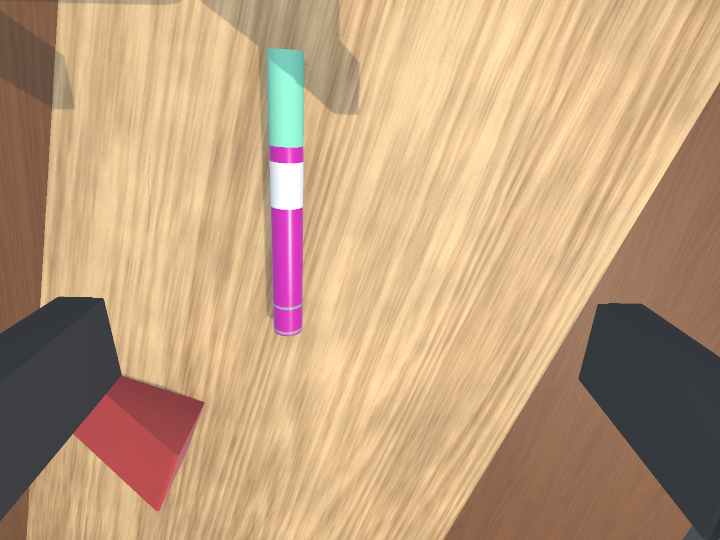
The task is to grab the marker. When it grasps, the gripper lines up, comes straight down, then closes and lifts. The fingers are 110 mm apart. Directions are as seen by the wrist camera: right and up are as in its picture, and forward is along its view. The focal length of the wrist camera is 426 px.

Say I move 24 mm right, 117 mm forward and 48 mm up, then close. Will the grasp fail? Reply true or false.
true
